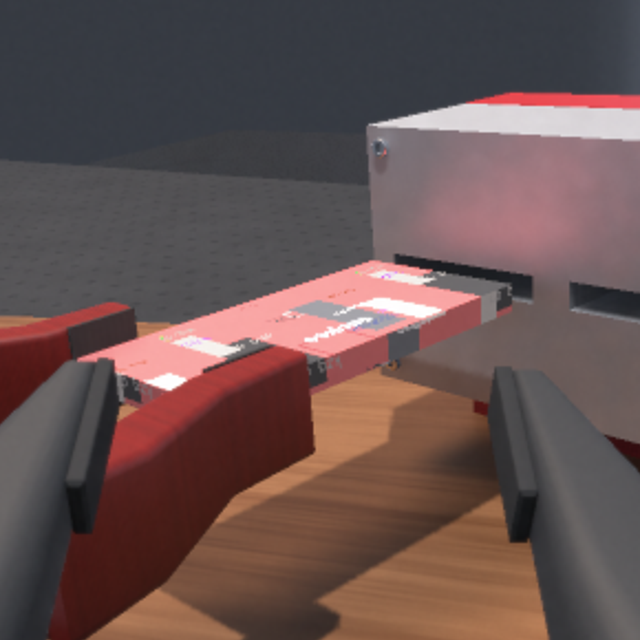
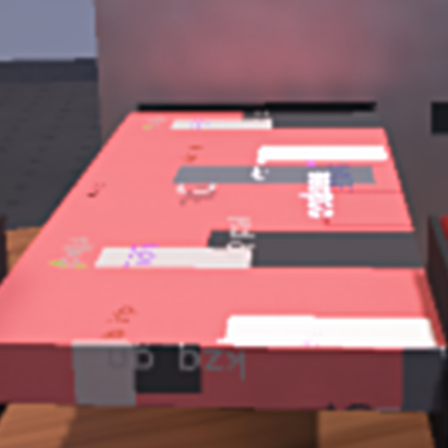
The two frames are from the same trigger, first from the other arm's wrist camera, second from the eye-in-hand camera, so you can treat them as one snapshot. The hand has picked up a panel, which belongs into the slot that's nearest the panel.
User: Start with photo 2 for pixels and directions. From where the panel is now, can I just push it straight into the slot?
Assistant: Yes. It's lined up and straight, so slide it straight in.
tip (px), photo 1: [439, 284]
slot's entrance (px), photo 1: [459, 277]
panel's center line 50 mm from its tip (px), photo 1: [300, 336]
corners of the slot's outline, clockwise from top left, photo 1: [393, 253], [533, 275], [533, 303], [394, 278]
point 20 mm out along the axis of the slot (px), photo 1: [409, 295]
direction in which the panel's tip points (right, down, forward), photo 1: [0.72, -0.32, 0.61]
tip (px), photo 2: [253, 130]
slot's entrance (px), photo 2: [255, 120]
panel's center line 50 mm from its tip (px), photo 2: [234, 217]
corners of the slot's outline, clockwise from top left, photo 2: [136, 103], [375, 102], [375, 138], [138, 138]
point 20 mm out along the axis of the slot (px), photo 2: [249, 147]
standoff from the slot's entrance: 8.4 mm
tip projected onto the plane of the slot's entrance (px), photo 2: [255, 120]
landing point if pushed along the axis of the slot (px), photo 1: [459, 276]
